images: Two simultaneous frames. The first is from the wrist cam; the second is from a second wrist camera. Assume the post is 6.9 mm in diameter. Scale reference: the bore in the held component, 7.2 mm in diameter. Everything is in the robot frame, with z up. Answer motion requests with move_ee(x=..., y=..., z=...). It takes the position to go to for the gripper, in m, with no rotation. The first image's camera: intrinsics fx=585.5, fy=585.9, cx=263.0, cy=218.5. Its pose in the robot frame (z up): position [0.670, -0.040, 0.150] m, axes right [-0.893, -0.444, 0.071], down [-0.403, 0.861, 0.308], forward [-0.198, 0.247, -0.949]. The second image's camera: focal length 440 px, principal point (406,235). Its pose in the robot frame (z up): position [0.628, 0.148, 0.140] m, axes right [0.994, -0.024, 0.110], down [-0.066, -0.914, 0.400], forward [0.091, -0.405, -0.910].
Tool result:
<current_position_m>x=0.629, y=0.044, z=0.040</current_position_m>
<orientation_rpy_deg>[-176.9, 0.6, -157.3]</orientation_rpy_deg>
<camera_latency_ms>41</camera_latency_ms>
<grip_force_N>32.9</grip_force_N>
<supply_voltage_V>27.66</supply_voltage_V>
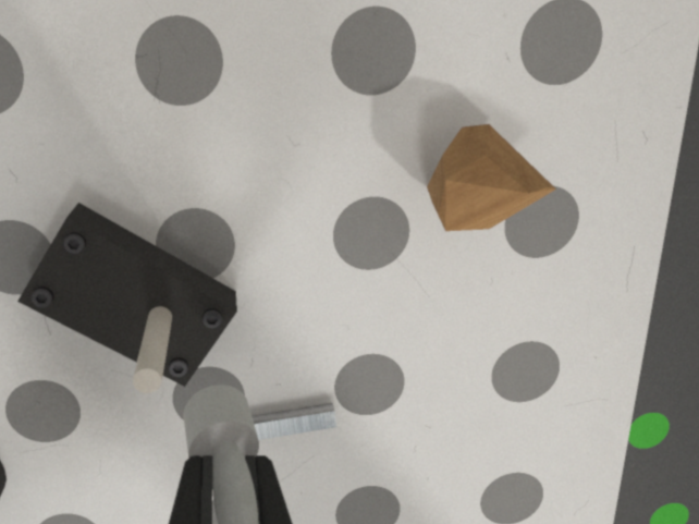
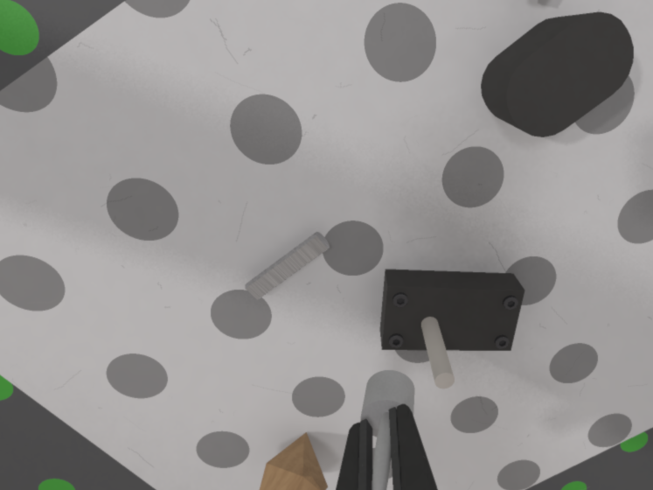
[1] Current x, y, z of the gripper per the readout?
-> x=0.629, y=0.044, z=0.040
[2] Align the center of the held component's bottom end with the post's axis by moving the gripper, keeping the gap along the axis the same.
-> move_ee(x=0.648, y=0.044, z=0.040)
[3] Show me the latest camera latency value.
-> 41 ms
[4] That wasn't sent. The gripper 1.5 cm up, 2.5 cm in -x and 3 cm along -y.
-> move_ee(x=0.604, y=0.014, z=0.055)
